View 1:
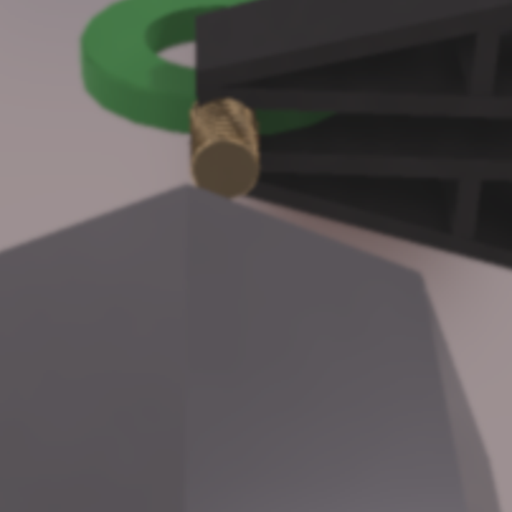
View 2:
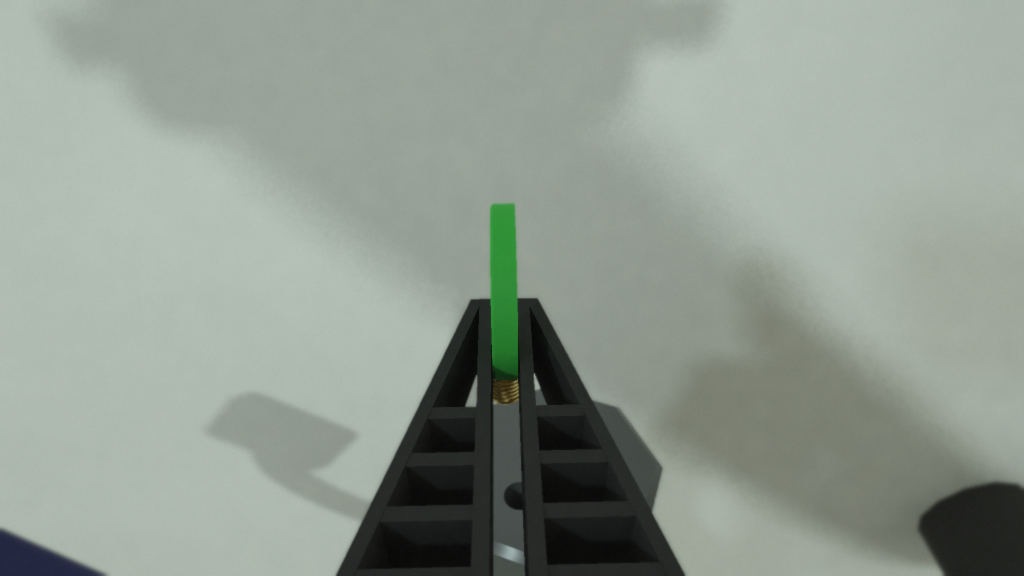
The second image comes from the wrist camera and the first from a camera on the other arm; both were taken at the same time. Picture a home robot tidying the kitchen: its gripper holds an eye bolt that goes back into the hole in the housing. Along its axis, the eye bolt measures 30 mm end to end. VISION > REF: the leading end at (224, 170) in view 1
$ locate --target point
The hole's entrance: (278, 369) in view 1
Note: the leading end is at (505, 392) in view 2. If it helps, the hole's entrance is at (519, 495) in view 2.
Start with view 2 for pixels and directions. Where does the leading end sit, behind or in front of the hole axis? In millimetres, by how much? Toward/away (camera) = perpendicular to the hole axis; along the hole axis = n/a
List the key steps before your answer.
View 2: leading end at (505, 392), hole at (519, 495)
View 1: leading end at (224, 170), hole at (278, 369)
Let g be the gap along the axis, d the offset away from view 2's camera, and s the offset to the right in view 2
s ≈ -2.0 mm
In view 2 it looks 14.4 mm out along the axis: 0.54 g + 0.84 d + 0.01 s = 14.4
In view 1 it looks -2.9 mm across the axis (right is positive): -1.0 d - 0.08 s = -2.9
Solving: g = 21.9 mm, d = 3.1 mm
Answer: behind, 3.1 mm
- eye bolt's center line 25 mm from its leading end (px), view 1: (220, 25)
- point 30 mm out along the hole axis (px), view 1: (263, 143)
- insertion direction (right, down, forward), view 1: [-0.01, 0.63, -0.77]
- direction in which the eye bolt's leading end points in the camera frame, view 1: [-0.01, 0.63, -0.77]
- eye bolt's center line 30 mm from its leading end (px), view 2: (502, 222)
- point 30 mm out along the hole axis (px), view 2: (519, 370)
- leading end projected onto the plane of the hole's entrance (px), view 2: (507, 479)
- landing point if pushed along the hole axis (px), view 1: (229, 342)
